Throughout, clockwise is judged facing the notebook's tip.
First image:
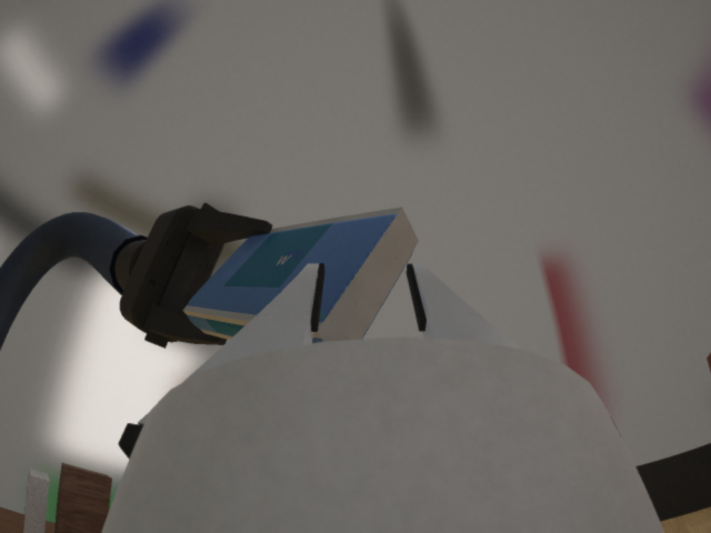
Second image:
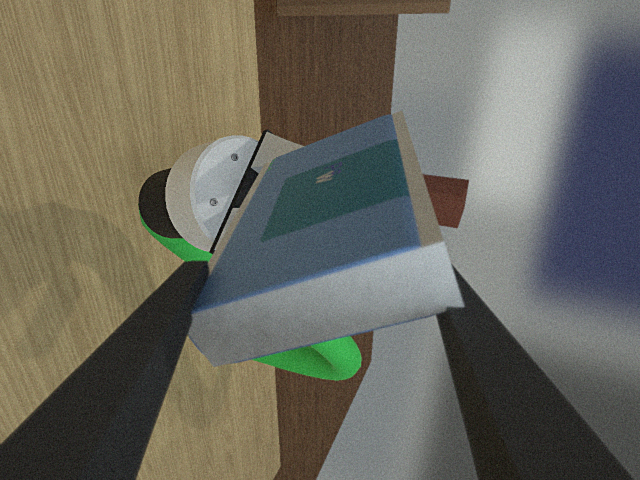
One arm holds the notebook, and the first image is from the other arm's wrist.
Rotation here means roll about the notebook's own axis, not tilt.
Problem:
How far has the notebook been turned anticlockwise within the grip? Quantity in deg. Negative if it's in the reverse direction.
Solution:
-22.3
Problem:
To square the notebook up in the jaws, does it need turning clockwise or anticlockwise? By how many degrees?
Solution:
anticlockwise, 22.3 degrees
